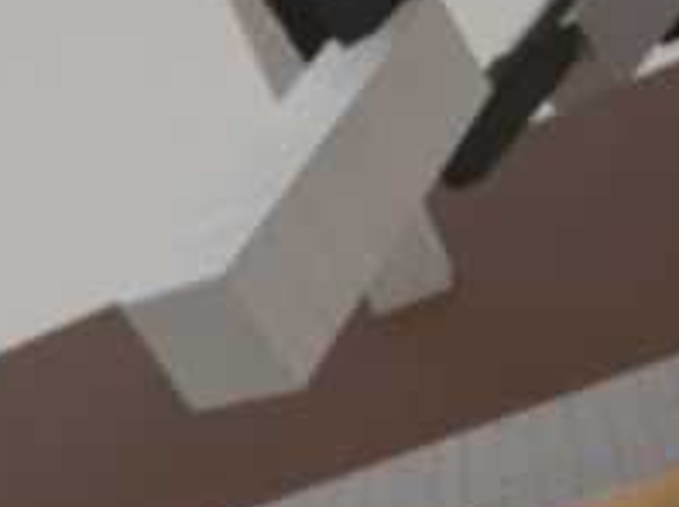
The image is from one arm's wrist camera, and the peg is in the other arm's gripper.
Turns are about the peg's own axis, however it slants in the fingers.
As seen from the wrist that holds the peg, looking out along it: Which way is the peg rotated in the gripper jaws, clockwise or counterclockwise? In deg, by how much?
Counterclockwise, 8°
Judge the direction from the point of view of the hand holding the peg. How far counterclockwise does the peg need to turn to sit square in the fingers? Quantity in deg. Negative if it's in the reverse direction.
-8
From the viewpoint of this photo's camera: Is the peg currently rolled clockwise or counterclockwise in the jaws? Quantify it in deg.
Clockwise, 8°
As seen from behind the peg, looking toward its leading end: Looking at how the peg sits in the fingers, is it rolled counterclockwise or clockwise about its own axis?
Counterclockwise
